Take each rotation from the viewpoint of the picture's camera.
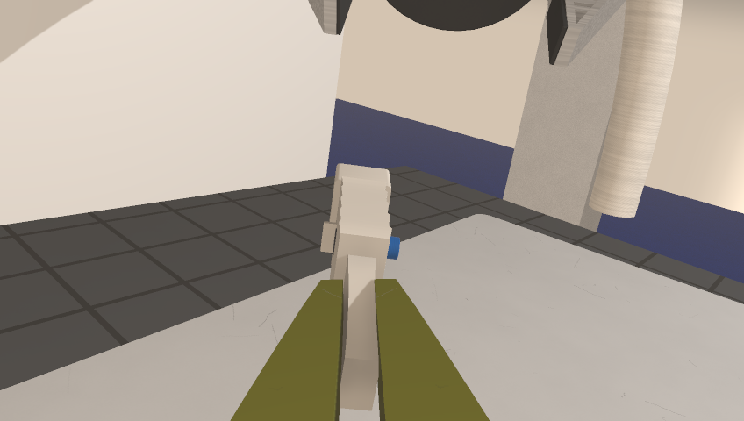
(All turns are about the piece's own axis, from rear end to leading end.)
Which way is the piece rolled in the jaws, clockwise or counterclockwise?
Clockwise
